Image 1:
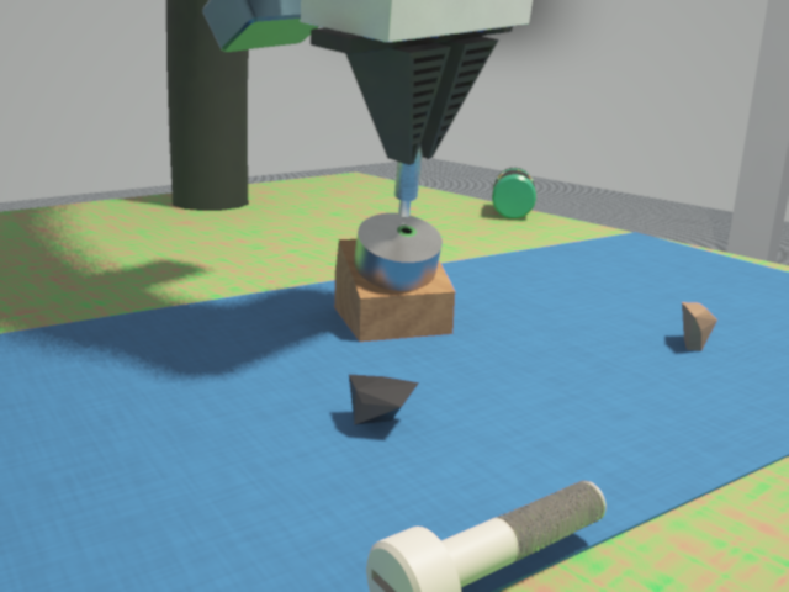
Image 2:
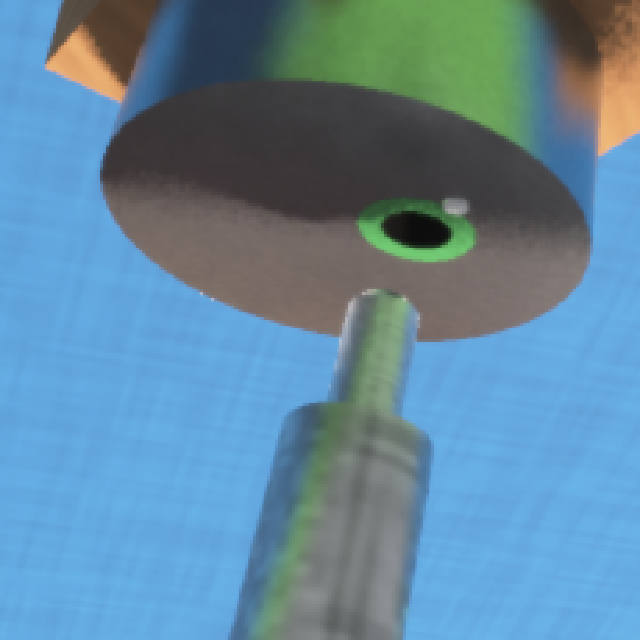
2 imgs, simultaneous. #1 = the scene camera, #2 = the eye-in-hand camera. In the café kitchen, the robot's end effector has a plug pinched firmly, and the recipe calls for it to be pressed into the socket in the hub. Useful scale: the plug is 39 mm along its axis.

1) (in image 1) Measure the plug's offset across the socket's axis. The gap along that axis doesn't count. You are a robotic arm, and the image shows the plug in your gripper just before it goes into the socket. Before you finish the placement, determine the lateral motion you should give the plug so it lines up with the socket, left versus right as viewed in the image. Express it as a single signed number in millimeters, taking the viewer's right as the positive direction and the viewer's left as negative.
+2.7 mm

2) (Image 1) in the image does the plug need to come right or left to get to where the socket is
right

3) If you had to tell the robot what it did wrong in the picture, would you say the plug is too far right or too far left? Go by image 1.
I'd say it's too far left.

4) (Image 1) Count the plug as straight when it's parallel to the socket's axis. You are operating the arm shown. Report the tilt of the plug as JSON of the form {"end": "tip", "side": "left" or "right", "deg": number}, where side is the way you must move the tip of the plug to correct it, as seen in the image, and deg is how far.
{"end": "tip", "side": "left", "deg": 3}

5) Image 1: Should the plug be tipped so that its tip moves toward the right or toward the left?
Its tip should move toward the left.

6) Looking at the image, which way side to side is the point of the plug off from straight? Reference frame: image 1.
Right
